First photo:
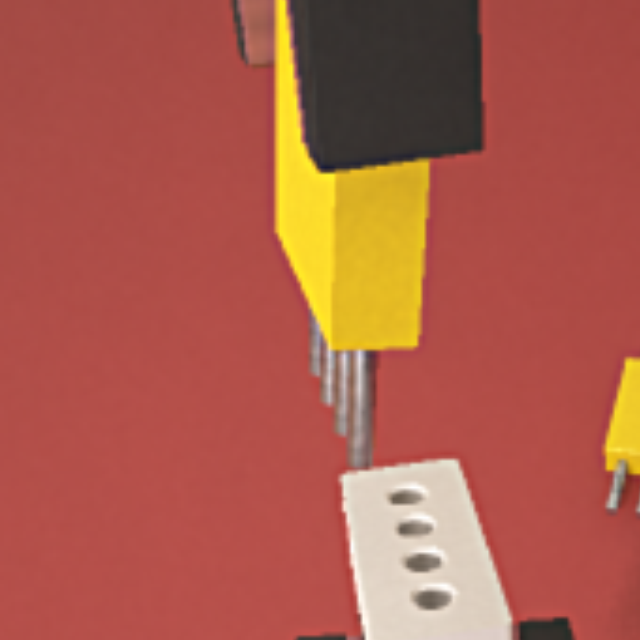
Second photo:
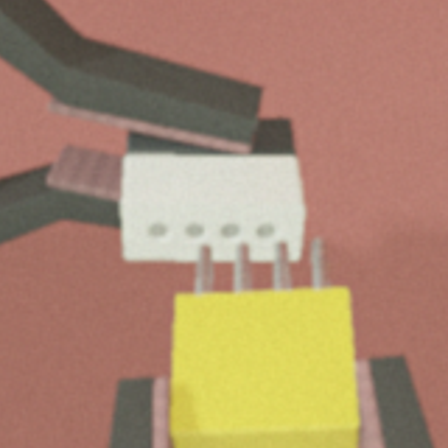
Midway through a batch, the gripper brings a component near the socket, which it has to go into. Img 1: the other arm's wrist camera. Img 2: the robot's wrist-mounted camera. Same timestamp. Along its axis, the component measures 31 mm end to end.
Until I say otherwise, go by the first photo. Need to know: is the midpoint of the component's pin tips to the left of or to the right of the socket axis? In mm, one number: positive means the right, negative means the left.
-5.1

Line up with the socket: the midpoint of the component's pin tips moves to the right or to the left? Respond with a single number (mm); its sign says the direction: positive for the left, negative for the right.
-5.1

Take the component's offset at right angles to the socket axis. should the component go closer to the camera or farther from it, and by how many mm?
closer to the camera, 6.0 mm

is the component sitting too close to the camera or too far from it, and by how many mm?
too far from the camera, 6.0 mm
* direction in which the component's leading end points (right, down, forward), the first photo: [-0.07, 0.81, 0.58]
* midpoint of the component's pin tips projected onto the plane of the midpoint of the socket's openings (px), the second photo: [258, 205]
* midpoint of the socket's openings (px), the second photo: [213, 232]
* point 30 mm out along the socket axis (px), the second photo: [218, 386]

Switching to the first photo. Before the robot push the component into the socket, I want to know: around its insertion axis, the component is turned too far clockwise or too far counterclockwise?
Too far counterclockwise

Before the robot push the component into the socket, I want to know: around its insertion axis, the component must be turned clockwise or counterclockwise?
Clockwise
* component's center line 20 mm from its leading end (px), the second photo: [264, 366]
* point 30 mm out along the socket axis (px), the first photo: [380, 158]
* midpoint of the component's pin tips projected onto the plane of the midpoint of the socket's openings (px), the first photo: [351, 510]

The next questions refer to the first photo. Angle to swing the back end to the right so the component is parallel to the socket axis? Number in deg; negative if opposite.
-8

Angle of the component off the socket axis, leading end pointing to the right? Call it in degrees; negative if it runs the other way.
-8
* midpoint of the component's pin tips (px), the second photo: [262, 245]
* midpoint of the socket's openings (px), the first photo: [418, 542]
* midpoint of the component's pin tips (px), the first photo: [338, 414]
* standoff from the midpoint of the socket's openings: 8.8 mm
